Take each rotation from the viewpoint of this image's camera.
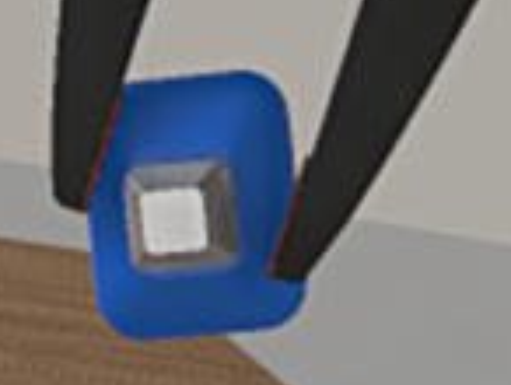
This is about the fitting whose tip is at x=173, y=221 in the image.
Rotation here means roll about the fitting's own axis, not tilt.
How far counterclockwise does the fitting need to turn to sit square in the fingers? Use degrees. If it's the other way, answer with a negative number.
-24
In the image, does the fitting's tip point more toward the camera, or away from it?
toward
